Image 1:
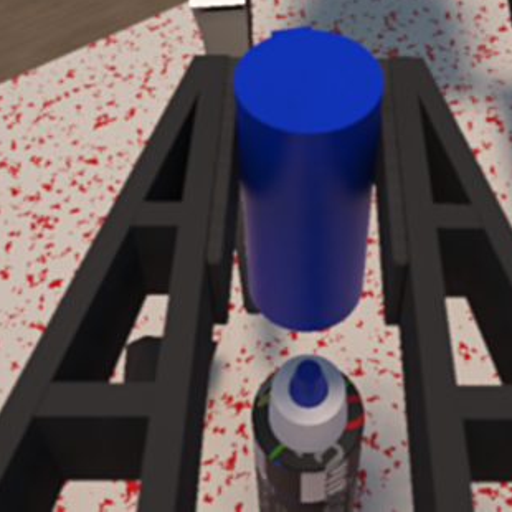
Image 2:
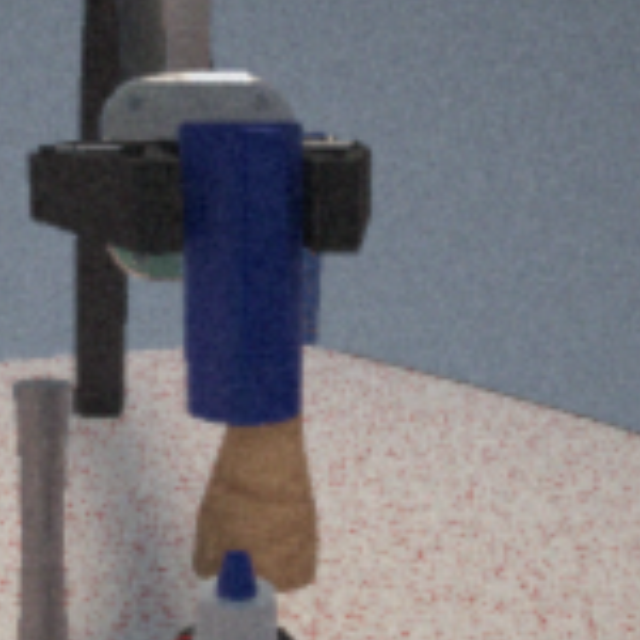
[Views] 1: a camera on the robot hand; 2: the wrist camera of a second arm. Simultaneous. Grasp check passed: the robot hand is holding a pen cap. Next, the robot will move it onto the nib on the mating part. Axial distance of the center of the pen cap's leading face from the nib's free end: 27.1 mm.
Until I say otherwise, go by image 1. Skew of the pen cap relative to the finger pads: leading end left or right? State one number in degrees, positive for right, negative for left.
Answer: 0
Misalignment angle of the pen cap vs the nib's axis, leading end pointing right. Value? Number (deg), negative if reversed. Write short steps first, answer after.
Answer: Leading end at (306, 280)
30 mm back along its center line: (307, 163)
If it were straight, that would be at (307, 163)
The difference has a component of 0.0 px left
At about 7.01 px/mm, that's 0.0 / 7.01 = 0.0 mm
Its tail end leans asin(0.0 / 30) = 0° that way
Answer: 0
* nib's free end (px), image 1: (308, 370)
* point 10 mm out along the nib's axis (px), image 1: (309, 344)
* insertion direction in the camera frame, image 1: [-0.01, 0.73, 0.68]
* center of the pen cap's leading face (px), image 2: (243, 410)
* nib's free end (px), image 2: (237, 555)
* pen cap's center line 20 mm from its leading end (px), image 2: (243, 290)
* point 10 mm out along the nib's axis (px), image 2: (237, 502)
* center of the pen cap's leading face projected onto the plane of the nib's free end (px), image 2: (242, 560)
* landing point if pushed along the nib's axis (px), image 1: (305, 360)
